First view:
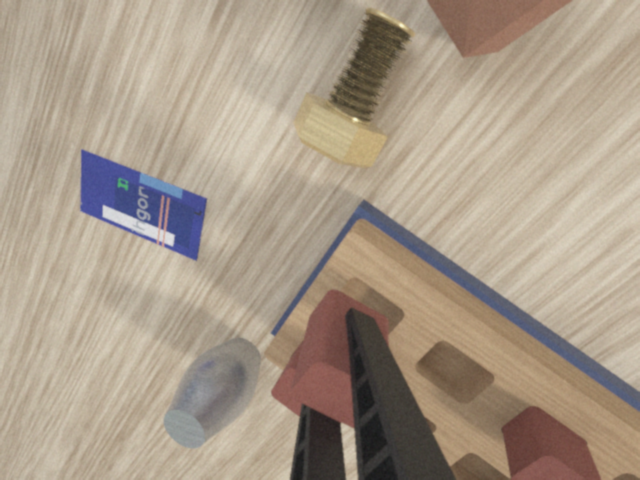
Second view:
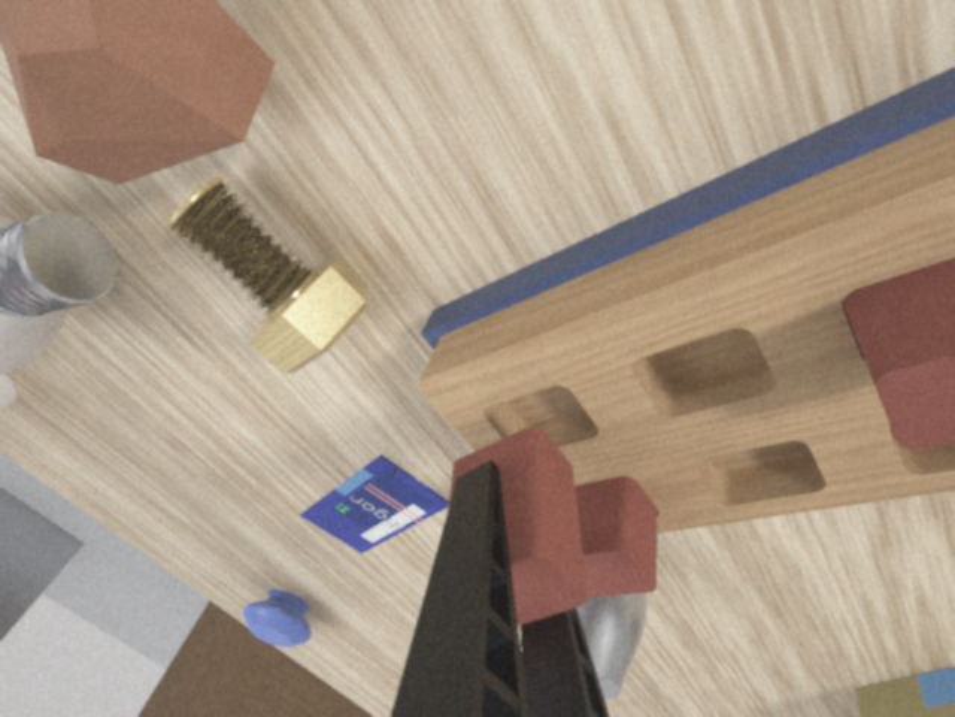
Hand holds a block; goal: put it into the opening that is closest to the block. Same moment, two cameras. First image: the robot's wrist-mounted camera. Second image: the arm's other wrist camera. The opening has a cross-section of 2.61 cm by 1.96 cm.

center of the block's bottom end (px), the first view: (348, 319)
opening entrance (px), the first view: (366, 310)
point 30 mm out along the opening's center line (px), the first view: (349, 355)
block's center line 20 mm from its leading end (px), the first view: (343, 360)
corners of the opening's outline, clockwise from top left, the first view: (353, 274), (408, 313), (379, 345), (327, 307)
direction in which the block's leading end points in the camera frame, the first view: [0.13, -0.47, 0.87]
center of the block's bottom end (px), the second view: (512, 467)
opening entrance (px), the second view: (539, 422)
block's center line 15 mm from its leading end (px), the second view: (512, 517)
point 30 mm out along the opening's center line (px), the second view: (516, 522)
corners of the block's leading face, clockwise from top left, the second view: (448, 463), (536, 422), (577, 470), (491, 505)
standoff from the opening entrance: 13 mm
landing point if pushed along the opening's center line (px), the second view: (522, 427)
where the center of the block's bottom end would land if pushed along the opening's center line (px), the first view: (355, 302)
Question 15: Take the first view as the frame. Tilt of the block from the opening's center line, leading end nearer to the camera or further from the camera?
nearer
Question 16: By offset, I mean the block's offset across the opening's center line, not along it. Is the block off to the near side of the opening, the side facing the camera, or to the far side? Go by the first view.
near
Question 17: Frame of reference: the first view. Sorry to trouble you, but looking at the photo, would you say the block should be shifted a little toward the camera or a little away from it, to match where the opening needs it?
away
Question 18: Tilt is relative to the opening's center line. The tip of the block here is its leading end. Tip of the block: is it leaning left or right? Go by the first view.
Left.
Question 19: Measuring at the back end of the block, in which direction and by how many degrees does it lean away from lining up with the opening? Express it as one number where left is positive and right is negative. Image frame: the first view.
-11°
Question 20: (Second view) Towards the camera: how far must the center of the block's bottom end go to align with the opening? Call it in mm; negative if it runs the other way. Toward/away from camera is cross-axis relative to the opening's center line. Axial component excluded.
4
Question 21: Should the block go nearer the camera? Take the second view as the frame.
Yes
